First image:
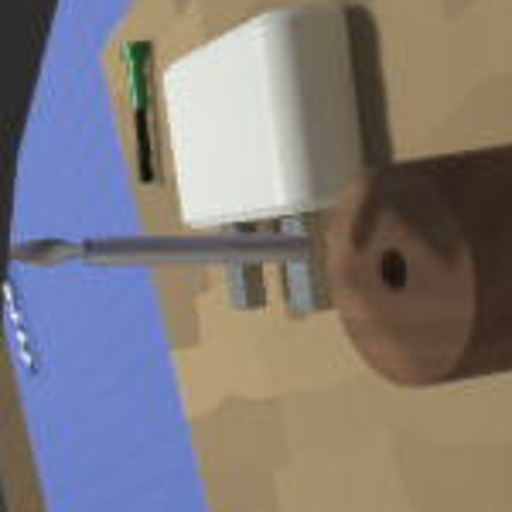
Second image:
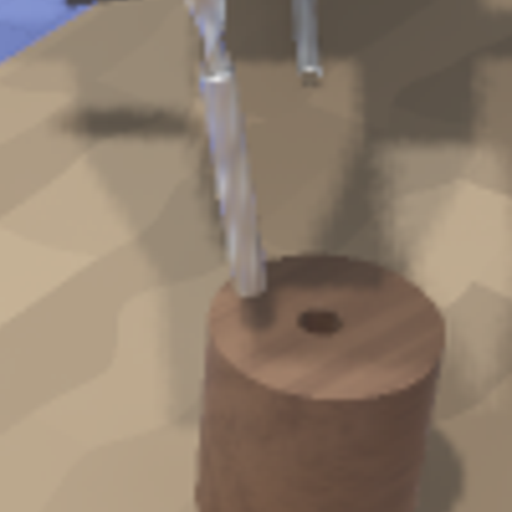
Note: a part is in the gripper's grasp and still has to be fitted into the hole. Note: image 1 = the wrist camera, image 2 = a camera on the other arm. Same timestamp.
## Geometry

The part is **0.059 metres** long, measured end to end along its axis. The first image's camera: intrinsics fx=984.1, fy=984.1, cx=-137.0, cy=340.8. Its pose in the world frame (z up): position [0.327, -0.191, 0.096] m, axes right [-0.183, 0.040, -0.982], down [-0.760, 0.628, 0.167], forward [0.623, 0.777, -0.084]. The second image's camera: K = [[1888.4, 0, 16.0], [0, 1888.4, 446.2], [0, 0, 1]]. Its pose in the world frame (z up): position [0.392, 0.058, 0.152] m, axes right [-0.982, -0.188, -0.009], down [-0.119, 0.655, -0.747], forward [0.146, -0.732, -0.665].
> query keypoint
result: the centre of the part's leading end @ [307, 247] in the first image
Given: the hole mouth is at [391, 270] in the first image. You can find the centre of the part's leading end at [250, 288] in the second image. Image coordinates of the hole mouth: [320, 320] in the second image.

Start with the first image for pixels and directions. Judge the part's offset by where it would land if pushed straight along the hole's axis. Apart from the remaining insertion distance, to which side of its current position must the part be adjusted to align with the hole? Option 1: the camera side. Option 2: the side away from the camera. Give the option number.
1
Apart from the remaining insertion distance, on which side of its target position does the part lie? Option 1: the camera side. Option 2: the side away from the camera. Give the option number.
2
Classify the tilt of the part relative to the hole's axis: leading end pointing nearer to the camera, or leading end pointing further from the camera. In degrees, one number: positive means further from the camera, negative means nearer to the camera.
-7
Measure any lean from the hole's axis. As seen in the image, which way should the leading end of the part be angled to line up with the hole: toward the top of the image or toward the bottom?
top
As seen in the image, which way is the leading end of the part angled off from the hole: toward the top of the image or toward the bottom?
bottom
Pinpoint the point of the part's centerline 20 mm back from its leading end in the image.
[138, 250]
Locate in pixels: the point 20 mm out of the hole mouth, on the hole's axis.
[223, 299]
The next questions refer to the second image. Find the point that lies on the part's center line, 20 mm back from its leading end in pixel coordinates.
[225, 126]
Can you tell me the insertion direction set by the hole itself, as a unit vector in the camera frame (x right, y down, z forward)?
[0.01, 0.75, 0.67]
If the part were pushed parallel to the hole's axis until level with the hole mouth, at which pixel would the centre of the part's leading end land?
[247, 328]
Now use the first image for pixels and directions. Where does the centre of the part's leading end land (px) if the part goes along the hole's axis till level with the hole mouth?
[350, 240]
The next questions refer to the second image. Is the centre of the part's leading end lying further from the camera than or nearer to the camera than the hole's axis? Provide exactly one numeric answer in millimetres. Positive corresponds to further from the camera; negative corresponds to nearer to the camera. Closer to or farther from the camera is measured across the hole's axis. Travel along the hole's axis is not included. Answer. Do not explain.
-2.7
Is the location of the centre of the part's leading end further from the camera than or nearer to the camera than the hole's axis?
Nearer
